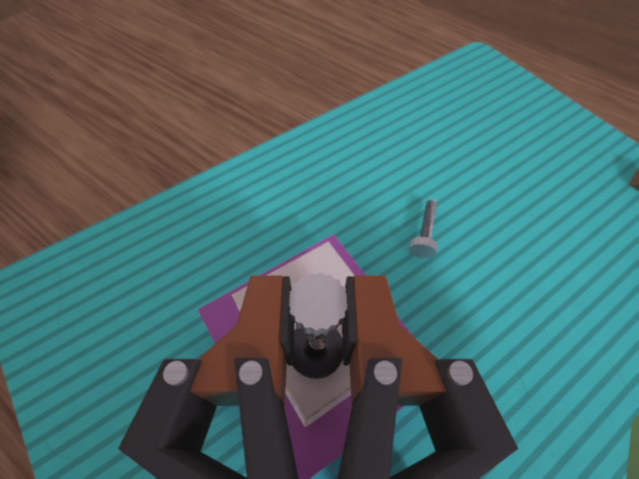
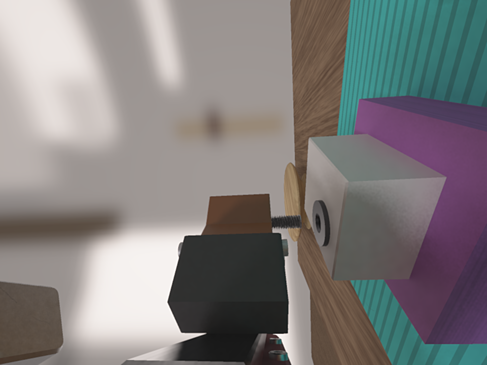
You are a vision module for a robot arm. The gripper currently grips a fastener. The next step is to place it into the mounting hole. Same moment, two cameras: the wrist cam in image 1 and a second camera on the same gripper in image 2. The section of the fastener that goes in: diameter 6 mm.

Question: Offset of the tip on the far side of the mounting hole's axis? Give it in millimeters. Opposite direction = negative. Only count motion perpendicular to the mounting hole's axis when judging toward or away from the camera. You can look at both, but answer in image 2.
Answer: -0.3
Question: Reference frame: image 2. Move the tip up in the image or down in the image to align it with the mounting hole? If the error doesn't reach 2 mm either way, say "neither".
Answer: neither
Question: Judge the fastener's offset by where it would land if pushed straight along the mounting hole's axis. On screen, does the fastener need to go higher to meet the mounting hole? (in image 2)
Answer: No
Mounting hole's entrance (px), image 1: (316, 348)
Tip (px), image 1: (318, 340)
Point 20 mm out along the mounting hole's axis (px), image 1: (317, 330)
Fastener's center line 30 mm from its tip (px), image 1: (318, 305)
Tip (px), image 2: (300, 221)
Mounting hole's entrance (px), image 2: (318, 222)
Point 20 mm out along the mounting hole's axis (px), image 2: (269, 224)
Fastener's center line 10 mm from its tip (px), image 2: (276, 222)
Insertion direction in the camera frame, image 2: [1.00, -0.05, -0.06]
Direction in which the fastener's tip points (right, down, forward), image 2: [0.99, -0.05, -0.09]
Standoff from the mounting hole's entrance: 7.1 mm
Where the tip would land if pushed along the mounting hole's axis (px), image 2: (318, 220)
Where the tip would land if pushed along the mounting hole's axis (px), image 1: (317, 346)
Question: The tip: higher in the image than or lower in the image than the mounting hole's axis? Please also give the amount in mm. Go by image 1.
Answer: Higher, 0.6 mm
